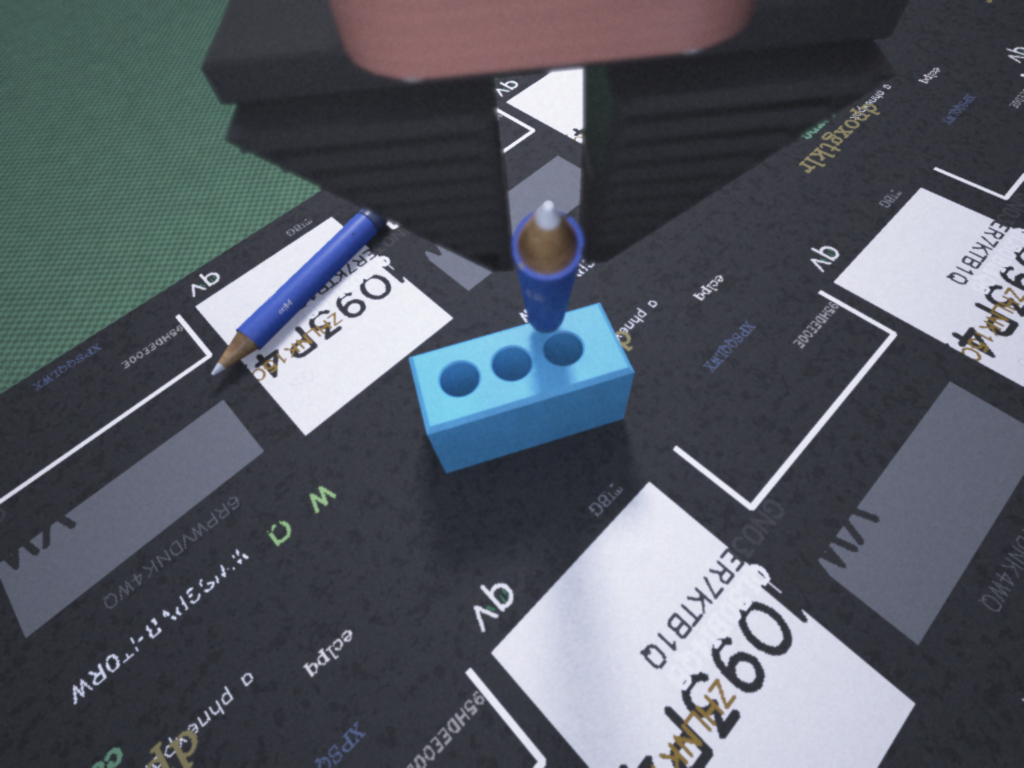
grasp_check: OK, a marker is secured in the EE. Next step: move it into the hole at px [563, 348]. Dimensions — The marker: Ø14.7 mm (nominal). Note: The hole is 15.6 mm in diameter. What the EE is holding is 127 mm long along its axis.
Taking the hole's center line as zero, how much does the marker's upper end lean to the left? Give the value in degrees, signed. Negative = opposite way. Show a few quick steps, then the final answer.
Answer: Lower end at (545, 315)
50 mm back along its center line: (546, 291)
If it were straight, that would be at (543, 218)
The difference has a component of 3.2 px to the right
At about 3.24 px/mm, that's 3.2 / 3.24 = 1.0 mm
Its upper end leans asin(1.0 / 50) = 1° that way, so its lower end points to the left
Answer: -1
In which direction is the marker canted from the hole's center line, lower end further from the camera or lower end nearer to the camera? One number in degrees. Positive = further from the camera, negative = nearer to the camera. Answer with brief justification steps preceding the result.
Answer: If it were straight, the marker would be seen about 37° from end-on
It's seen about 8° from end-on
Its upper end leans 37 - 8 = 29° nearer to the camera, so its lower end points further from the camera
Answer: +29
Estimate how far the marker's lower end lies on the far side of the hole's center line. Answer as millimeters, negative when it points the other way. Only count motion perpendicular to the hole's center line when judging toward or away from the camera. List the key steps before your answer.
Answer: Lower end at (545, 315), hole at (563, 348)
Gap along the axis ≈ 4.9 mm
Pushed straight in, it lands at (546, 322)
Its miss has a component of 26.0 px further from the camera
Scale that way ≈ 2.07 px/mm
Offset = 26.0 / 2.07 = 12.6 mm
Answer: +12.6
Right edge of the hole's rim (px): (583, 347)
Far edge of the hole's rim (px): (563, 331)
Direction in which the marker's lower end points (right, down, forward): [0.06, 0.02, 1.00]
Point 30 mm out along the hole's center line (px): (564, 299)
